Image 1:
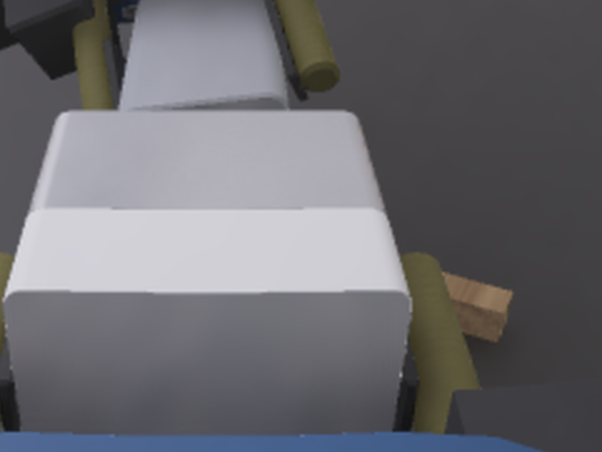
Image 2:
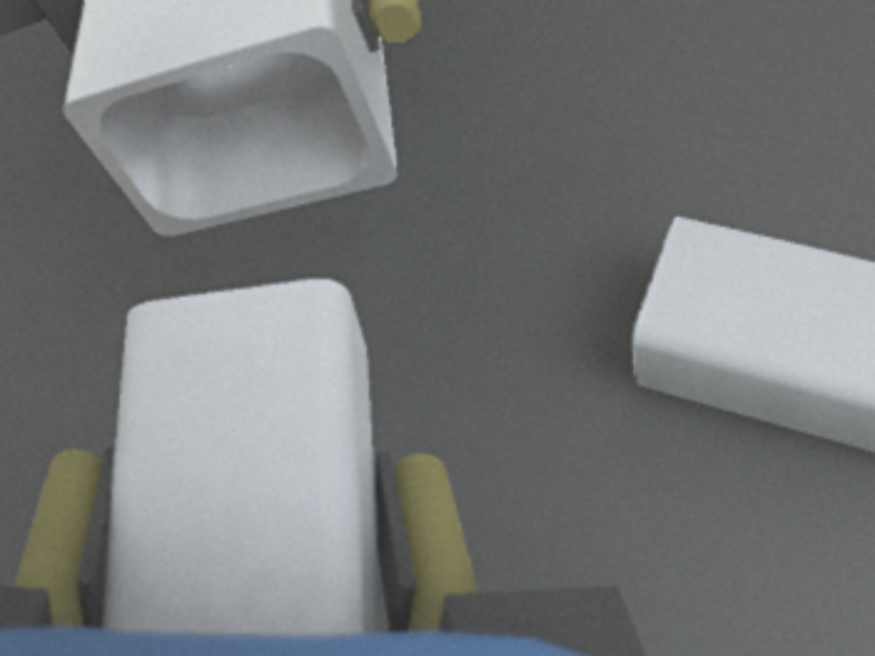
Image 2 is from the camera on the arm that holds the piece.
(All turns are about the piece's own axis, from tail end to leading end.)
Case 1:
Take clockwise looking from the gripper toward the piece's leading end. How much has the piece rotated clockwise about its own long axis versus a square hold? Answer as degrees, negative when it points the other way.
-15
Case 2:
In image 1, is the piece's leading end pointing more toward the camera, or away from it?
Toward
